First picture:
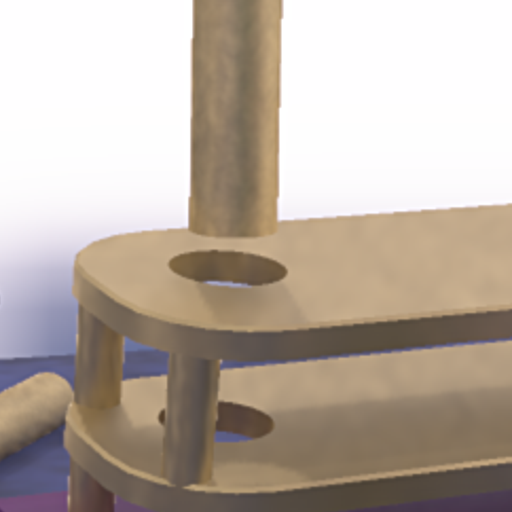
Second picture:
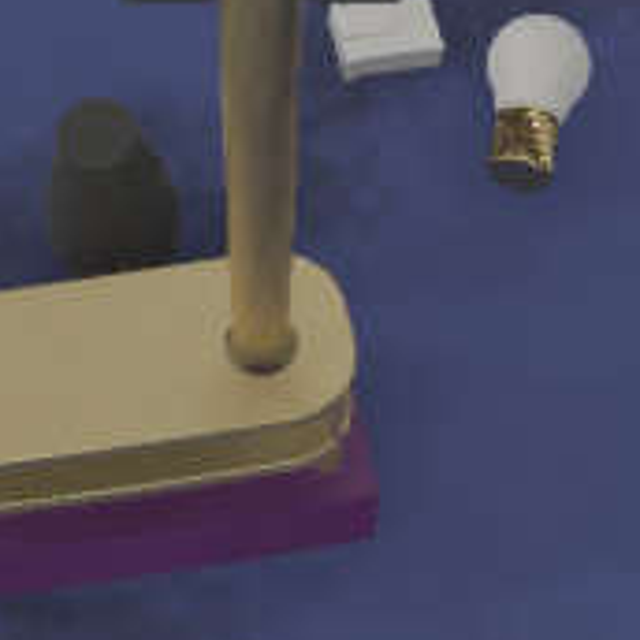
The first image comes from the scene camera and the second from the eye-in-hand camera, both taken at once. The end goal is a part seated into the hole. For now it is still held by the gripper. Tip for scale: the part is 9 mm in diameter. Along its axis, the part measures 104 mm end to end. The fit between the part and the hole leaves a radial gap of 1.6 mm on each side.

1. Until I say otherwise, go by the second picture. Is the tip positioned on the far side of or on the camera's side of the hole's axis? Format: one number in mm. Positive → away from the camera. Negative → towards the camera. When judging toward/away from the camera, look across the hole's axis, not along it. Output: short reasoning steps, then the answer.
The second picture: tip at [260, 327], hole at [261, 343]
The first picture: tip at [233, 229], hole at [227, 267]
Let g be the gap along the axis, d the offset away from the second picture's camera, and s the offset to the right in the second picture
s ≈ -0.1 mm
In the second picture it looks 2.6 mm out along the axis: 0.51 g + 0.86 d = 2.6
In the first picture it looks 3.8 mm out along the axis: 0.96 g - 0.28 d - 0.1 s = 3.8
Solving: g = 4.1 mm, d = 0.6 mm
Answer: 0.6
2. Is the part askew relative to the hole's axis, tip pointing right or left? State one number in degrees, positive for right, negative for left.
-1
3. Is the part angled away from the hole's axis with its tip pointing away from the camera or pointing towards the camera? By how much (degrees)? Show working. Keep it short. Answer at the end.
If it were straight, the part would be seen about 31° from end-on
It's seen about 25° from end-on
Its tail end leans 31 - 25 = 6° towards the camera, so its tip points away from the camera
Answer: Away, 6°
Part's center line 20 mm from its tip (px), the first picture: [236, 27]
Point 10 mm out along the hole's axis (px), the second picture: [260, 310]
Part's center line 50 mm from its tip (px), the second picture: [260, 156]
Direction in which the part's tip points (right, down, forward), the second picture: [0.00, 0.54, 0.84]
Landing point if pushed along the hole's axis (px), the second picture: [261, 340]
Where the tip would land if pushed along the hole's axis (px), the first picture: [230, 269]
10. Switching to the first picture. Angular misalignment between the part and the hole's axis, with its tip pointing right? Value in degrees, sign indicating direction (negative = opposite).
3
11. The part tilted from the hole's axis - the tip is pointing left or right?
Right
